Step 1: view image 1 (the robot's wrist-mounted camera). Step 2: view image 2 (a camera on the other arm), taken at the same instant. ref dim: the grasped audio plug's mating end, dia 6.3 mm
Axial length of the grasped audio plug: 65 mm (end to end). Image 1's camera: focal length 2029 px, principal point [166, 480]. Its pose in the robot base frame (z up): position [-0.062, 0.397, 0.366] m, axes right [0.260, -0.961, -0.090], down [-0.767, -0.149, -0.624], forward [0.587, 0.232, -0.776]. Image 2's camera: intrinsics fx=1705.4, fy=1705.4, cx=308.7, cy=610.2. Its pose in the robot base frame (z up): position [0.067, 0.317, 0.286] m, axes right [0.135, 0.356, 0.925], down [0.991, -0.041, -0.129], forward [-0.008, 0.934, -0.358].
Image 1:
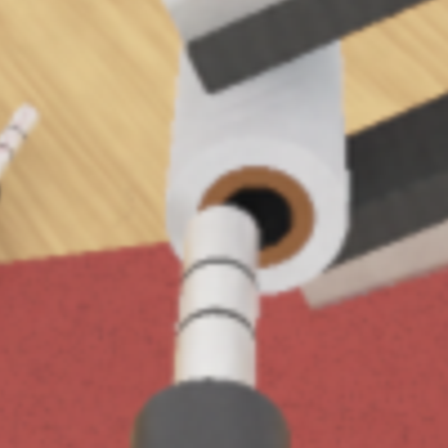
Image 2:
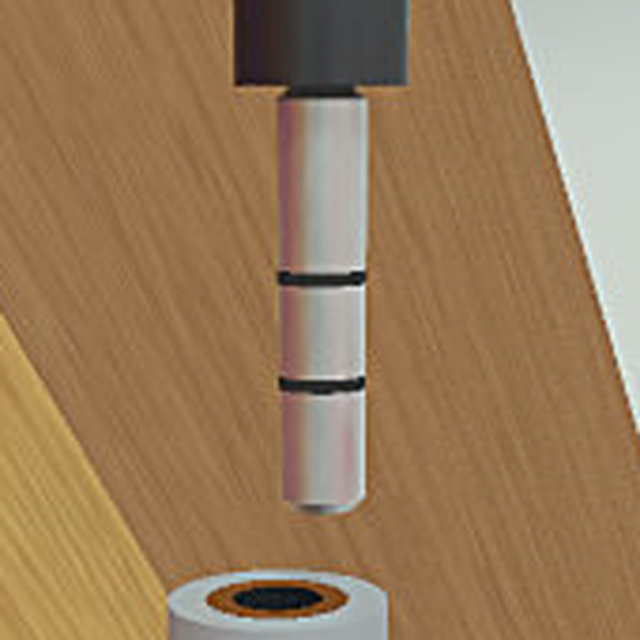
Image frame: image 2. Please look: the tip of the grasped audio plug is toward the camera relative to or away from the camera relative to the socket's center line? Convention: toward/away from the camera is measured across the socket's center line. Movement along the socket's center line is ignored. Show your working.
Image 2: tip at [321, 508], socket at [277, 598]
Image 1: tip at [222, 232], socket at [256, 217]
Let g be the gap along the axis, d the offset away from image 2's camera, and s the offset to the right in image 2
s ≈ 3.4 mm
In image 2 it looks 6.7 mm out along the axis: 0.96 g + 0.28 d = 6.7
In image 1 it looks -2.9 mm across the axis (right is positive): -0.92 d - 0.4 s = -2.9
Solving: g = 6.5 mm, d = 1.7 mm
Final answer: Away
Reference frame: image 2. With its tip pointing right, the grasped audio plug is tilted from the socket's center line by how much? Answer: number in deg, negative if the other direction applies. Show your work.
Tip at [321, 508]
30 mm back along its center line: [321, 85]
If it were straight, that would be at [321, 85]
The difference has a component of 0.2 px right
At about 14.42 px/mm, that's 0.2 / 14.42 = 0.0 mm
Its tail end leans asin(0.0 / 30) = 0° that way
Final answer: 0
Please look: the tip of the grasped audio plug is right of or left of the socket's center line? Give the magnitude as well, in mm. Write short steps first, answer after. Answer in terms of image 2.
Tip at [321, 508], socket at [277, 598]
Gap along the axis ≈ 6.5 mm
Pushed straight in, it lands at [322, 592]
Its miss has a component of 44.8 px right
Scale that way ≈ 13.35 px/mm
Offset = 44.8 / 13.35 = 3.4 mm
Final answer: Right, 3.4 mm
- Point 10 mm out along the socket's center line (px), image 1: [254, 278]
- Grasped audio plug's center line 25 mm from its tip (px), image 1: [212, 403]
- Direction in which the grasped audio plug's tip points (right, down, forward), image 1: [0.05, -0.62, 0.78]
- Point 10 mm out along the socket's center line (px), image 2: [276, 466]
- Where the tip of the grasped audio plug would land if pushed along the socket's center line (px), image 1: [224, 193]
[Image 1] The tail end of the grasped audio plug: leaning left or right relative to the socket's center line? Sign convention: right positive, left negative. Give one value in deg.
0
